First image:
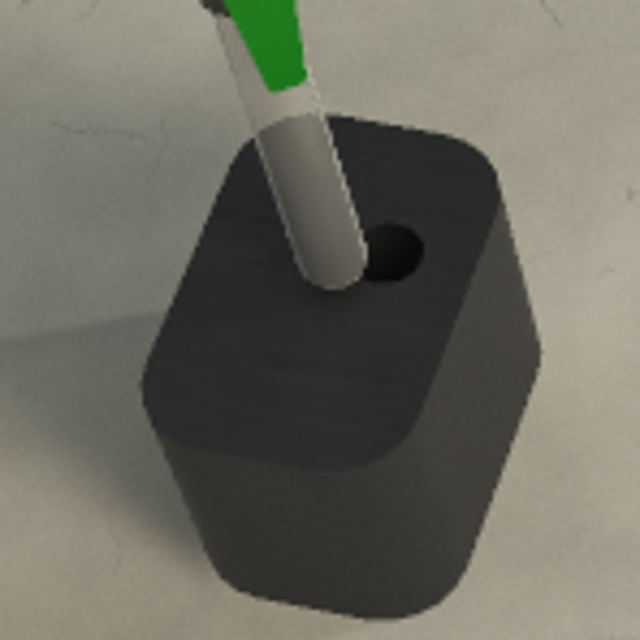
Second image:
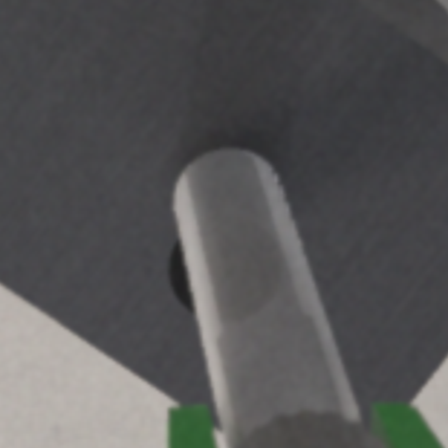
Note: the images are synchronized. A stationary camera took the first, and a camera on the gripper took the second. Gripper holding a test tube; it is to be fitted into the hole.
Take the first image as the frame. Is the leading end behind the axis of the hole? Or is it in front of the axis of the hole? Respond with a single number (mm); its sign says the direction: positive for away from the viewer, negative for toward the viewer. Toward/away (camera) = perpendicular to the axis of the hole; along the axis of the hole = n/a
-0.3

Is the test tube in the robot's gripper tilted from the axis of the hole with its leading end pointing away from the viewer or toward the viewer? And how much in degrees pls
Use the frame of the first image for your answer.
0°

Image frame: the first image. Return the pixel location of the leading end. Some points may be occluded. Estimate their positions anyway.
[334, 263]

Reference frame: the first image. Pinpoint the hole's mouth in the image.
[387, 253]

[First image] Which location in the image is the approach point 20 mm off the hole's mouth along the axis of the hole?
[360, 168]

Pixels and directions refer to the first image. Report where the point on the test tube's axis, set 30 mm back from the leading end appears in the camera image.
[291, 133]

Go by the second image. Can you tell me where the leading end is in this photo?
[227, 197]

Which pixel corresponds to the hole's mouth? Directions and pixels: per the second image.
[225, 268]

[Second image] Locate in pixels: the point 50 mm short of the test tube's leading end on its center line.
[289, 421]

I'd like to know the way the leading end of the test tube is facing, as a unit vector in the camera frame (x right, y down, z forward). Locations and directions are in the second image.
[0.01, -0.21, 0.98]

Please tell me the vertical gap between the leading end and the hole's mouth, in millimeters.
1.7 mm

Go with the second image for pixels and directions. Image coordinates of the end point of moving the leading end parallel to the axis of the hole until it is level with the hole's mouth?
[226, 190]

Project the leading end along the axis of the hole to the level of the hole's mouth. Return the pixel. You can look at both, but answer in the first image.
[336, 270]

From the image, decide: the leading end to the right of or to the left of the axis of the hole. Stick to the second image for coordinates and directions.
Right

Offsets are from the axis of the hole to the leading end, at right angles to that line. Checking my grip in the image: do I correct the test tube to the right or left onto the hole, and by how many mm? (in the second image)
Left, 1.8 mm
